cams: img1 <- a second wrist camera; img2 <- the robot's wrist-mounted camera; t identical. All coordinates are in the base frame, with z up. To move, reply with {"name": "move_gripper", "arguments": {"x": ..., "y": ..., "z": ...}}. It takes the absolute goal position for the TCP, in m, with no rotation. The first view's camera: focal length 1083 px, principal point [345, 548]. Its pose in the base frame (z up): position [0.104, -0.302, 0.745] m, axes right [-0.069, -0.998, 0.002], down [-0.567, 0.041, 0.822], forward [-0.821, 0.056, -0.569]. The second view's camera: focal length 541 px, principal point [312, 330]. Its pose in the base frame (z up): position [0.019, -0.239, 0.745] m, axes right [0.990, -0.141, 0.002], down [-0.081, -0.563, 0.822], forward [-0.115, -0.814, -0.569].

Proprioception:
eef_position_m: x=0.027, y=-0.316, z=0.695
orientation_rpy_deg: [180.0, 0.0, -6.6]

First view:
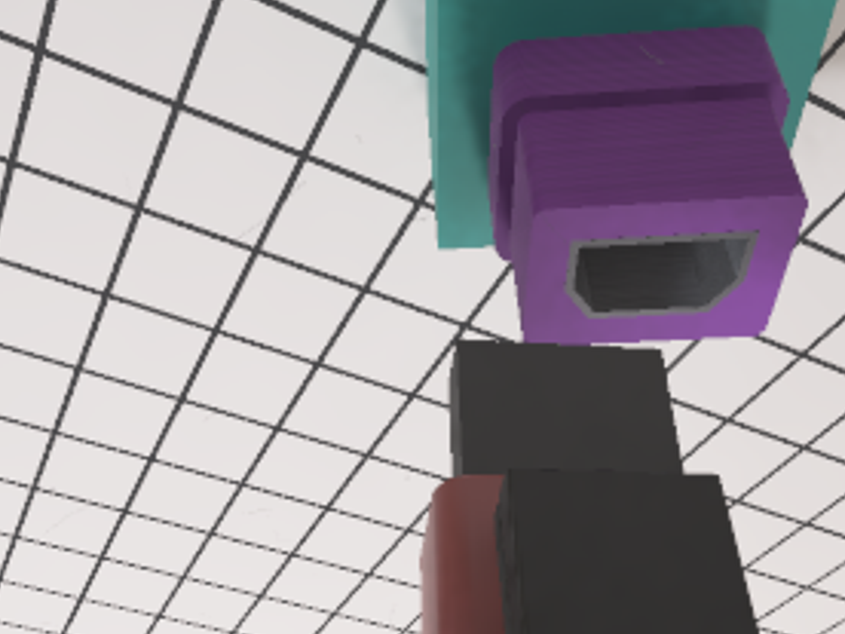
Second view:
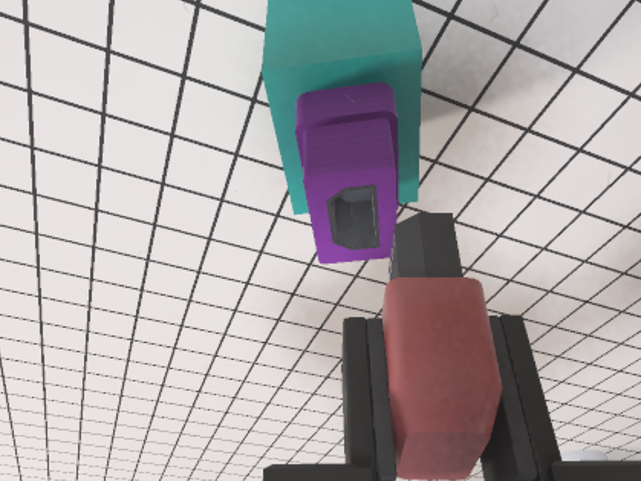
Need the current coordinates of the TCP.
x=0.027, y=-0.316, z=0.695
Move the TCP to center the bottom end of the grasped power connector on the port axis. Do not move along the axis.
{"name": "move_gripper", "arguments": {"x": 0.015, "y": -0.332, "z": 0.695}}
